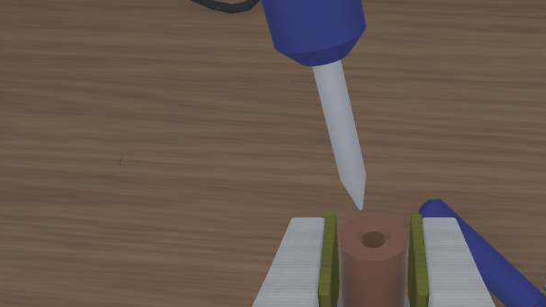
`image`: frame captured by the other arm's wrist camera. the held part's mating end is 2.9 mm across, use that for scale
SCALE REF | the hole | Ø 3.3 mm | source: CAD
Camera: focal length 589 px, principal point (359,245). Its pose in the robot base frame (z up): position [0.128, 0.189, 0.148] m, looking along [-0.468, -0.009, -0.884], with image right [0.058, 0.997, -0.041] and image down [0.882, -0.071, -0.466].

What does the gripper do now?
Tilt the held part's back end 10.6° right and 7.2° to the near side, pivoting on its tip. Move the held part 1.5 mm right and 4.2 mm to the far side. Then guide it straight in.
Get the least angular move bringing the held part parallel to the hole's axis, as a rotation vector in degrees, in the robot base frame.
[-10, 8, -4]
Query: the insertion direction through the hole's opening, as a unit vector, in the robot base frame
[0.33, -0.04, -0.94]
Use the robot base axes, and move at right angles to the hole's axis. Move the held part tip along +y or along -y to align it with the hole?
+y
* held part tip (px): (360,209)
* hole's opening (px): (373,236)
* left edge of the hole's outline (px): (360,236)
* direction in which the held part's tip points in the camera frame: [0.20, 0.80, 0.57]
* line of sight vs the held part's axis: 58.6°
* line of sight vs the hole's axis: 48.0°
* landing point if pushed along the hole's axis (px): (361,259)
